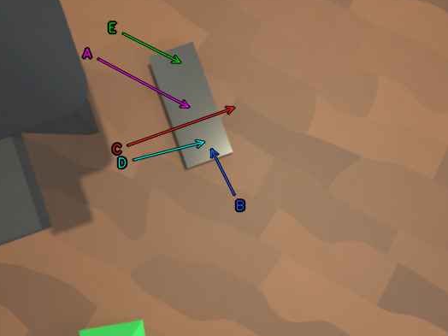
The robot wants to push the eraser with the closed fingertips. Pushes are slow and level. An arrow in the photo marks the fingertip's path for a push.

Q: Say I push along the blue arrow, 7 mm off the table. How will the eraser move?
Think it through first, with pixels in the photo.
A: The push goes from (234, 194) to (211, 149).
In the photo, it goes mostly up.
The center of mass is at (190, 107).
The push's line passes through the center of mass.
Pushing up, through the center of mass, slides it with almost no turn.
Answer: It slides along with almost no turn.
